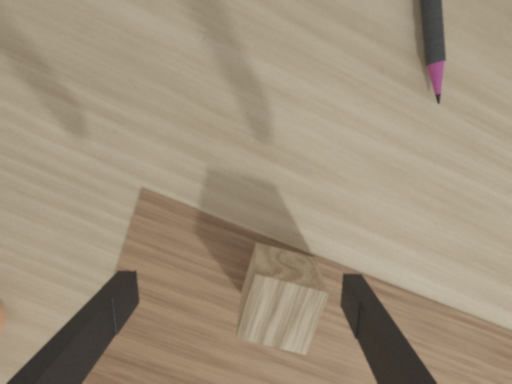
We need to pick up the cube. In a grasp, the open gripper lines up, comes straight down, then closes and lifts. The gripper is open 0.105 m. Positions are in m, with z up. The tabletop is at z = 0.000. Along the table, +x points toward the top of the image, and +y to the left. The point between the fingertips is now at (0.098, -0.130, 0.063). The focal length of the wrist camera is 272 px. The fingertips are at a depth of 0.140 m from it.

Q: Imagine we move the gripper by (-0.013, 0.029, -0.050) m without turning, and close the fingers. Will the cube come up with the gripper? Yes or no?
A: No

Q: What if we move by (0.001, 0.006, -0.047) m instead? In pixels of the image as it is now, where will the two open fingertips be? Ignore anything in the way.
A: (158, 246) and (312, 248)

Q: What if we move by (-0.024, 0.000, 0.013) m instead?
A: (131, 345) and (345, 348)

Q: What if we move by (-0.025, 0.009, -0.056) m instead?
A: (162, 273) and (304, 275)

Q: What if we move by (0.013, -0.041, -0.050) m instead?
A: (228, 229) and (382, 231)

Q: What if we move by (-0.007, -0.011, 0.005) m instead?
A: (156, 304) and (365, 307)

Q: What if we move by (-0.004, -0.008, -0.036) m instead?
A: (174, 260) and (336, 262)

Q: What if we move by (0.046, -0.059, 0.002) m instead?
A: (252, 202) and (478, 205)

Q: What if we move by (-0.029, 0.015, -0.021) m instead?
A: (132, 308) and (302, 311)
